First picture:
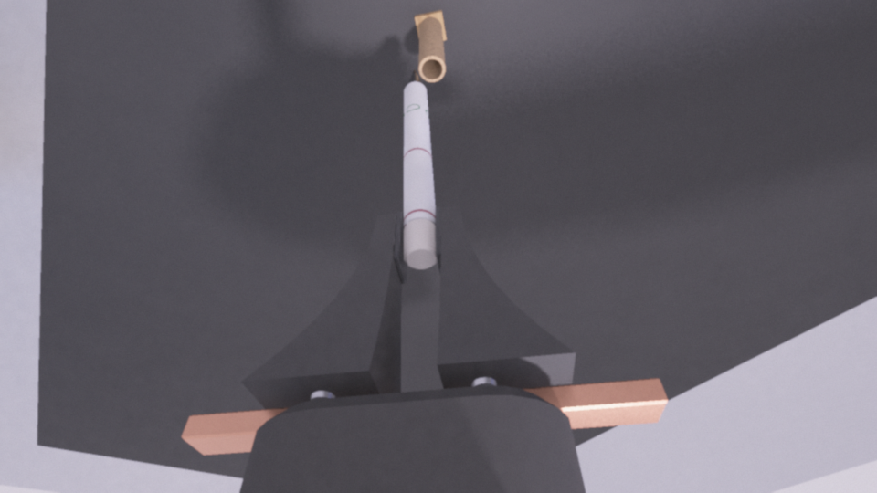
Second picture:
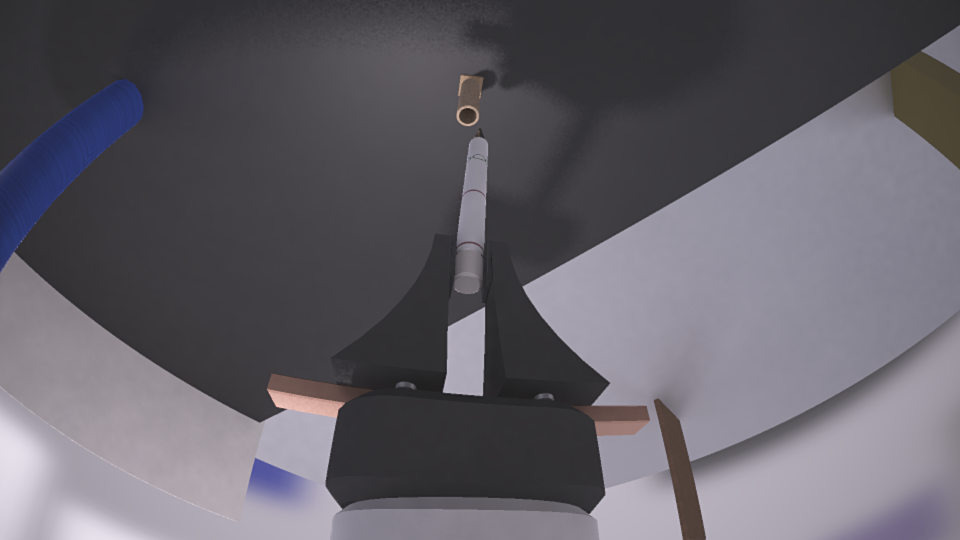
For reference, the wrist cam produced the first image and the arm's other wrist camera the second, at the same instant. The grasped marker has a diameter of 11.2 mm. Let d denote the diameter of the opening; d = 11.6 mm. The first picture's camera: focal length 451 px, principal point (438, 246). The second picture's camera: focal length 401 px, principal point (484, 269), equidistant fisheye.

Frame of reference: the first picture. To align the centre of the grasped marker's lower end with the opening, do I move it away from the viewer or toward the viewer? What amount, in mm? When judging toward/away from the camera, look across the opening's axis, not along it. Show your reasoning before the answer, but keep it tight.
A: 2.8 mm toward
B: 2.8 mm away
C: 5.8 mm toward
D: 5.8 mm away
The first picture: leading end at (414, 70), opening at (432, 69)
The second picture: leading end at (480, 128), opening at (467, 116)
Let g be the gap along the axis, d the offset away from the first picture's camera, and s the offset to the right in the first picture
s ≈ -9.6 mm
In the first picture it looks 0.3 mm out along the axis: 0.39 g + 0.92 d + 0.04 s = 0.3
In the second picture it looks 7.7 mm out along the axis: 0.37 g - 0.9 d - 0.22 s = 7.7
Solving: g = 8.3 mm, d = -2.8 mm
Final answer: B
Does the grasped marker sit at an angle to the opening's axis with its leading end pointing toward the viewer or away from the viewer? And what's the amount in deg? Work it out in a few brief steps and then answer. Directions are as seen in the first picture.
If it were straight, the grasped marker would be seen about 23° from end-on
It's seen about 23° from end-on
Its tail end leans 23 - 23 = 0°
Final answer: 0°
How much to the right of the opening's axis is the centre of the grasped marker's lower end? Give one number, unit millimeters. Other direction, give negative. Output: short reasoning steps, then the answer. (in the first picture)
Leading end at (414, 70), opening at (432, 69)
Gap along the axis ≈ 8.2 mm
Pushed straight in, it lands at (414, 64)
Its miss has a component of 17.3 px to the left
Scale that way ≈ 1.81 px/mm
Offset = 17.3 / 1.81 = 9.6 mm
Final answer: -9.6
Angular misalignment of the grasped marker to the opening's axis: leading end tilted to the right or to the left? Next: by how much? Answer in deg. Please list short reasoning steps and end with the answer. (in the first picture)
Leading end at (414, 70)
50 mm back along its center line: (416, 116)
If it were straight, that would be at (413, 116)
The difference has a component of 3.1 px to the right
At about 2.18 px/mm, that's 3.1 / 2.18 = 1.4 mm
Its tail end leans asin(1.4 / 50) = 2° that way, so its leading end points to the left
Final answer: 2° left
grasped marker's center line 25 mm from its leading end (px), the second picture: (478, 145)
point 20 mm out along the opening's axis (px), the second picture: (466, 128)
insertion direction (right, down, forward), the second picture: [0.00, -0.69, 0.72]
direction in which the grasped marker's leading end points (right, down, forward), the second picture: [0.02, -0.68, 0.73]
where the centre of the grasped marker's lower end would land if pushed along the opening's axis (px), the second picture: (480, 124)
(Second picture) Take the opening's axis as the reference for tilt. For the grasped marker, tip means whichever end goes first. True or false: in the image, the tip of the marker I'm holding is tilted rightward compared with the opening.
True
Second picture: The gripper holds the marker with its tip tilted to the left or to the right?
The tip is tilted to the right.
